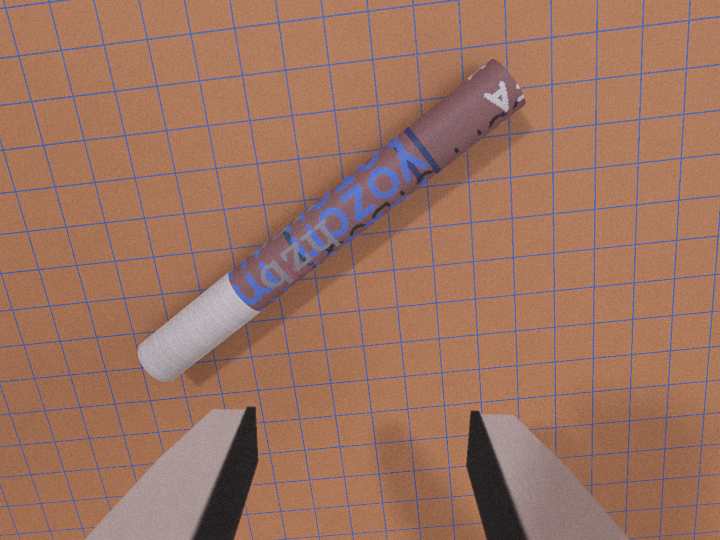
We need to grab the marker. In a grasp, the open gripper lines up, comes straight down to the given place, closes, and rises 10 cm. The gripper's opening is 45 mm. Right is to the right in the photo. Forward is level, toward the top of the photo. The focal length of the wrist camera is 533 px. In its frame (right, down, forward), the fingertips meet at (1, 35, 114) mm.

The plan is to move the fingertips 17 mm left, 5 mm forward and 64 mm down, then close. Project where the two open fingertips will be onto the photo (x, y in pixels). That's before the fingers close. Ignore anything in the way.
(242, 306) and (380, 308)

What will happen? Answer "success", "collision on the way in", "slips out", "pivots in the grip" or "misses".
collision on the way in

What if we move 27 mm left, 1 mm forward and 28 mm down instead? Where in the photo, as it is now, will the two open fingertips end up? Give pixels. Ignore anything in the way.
(177, 370) and (348, 373)

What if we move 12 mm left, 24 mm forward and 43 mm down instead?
(241, 270) and (402, 273)
